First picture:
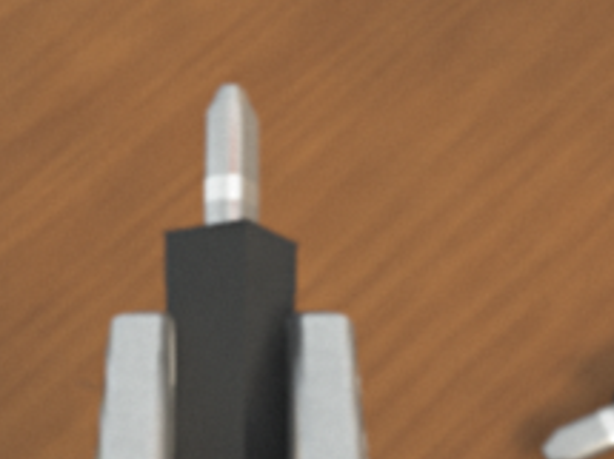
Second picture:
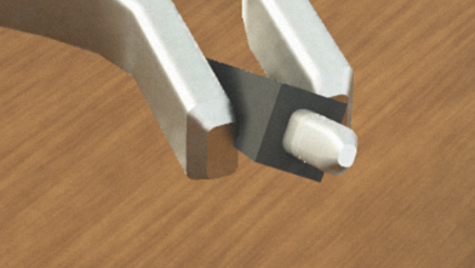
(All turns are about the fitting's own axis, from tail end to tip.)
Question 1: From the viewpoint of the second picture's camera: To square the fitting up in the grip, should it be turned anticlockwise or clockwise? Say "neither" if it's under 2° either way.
anticlockwise
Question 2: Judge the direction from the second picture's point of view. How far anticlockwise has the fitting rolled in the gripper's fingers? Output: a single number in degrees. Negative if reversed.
-31
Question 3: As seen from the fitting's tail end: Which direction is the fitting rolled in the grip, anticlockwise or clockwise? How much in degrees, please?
31° anticlockwise
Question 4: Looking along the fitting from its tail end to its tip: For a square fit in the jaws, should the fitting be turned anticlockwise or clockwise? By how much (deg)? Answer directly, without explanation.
31° clockwise
